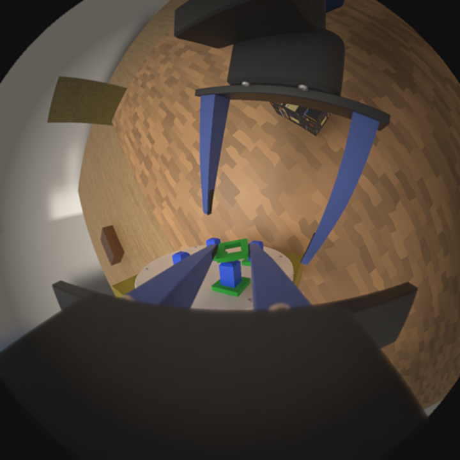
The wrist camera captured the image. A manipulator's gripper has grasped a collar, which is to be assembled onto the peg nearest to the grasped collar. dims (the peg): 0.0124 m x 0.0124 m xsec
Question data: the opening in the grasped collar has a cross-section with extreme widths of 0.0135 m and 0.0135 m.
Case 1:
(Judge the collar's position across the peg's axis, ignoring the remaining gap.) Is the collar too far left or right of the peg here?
right
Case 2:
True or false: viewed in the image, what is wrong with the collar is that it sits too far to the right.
True
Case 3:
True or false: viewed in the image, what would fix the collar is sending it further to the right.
False
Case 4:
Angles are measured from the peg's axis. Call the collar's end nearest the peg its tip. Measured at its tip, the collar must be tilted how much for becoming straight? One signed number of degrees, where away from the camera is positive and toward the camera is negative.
-11°
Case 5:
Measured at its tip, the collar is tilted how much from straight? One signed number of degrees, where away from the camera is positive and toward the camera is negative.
+11°
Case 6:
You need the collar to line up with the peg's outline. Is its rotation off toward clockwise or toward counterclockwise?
It's off toward counterclockwise.
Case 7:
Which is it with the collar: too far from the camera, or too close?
Too far from the camera, 4.2 mm.
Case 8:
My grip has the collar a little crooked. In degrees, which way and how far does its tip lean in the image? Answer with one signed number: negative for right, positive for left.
-10°
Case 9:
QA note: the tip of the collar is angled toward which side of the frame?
Right
